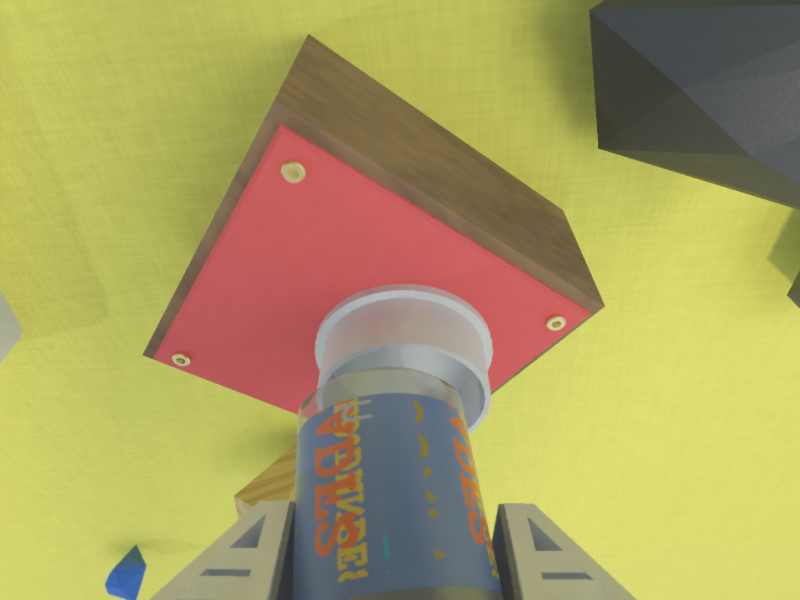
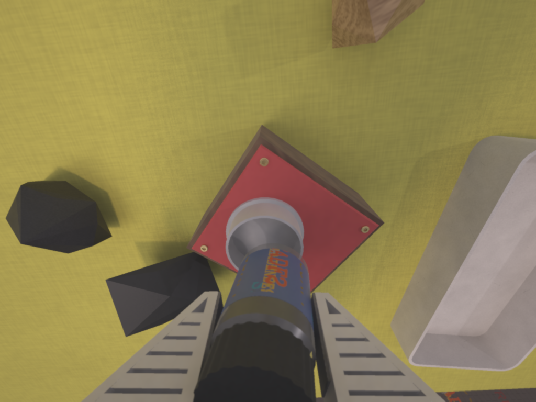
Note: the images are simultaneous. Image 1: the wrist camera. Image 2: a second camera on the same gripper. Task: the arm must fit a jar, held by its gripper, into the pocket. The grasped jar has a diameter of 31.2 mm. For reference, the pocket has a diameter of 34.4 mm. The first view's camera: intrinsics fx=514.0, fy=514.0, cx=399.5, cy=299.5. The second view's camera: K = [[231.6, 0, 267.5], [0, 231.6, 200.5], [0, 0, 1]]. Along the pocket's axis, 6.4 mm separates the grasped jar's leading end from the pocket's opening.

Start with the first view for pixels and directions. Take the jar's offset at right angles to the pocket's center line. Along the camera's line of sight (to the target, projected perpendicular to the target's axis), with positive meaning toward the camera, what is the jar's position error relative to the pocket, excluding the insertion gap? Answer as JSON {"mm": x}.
{"mm": 7}

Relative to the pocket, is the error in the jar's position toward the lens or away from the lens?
Toward the lens

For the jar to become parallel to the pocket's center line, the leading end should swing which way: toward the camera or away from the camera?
Away

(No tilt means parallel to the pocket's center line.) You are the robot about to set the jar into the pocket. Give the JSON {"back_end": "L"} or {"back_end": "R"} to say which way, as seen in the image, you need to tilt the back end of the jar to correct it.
{"back_end": "L"}

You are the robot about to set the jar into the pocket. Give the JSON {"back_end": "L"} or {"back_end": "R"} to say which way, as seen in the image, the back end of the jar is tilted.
{"back_end": "R"}
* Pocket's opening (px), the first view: x=403, y=403
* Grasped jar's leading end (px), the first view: x=380, y=406
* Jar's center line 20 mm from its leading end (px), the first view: x=389, y=512
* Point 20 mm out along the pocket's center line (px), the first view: x=403, y=492
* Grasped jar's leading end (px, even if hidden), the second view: x=274, y=271
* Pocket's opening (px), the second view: x=264, y=249
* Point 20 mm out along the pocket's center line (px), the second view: x=263, y=280
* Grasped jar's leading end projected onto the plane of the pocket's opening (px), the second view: x=274, y=262
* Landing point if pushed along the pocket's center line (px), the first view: x=381, y=380
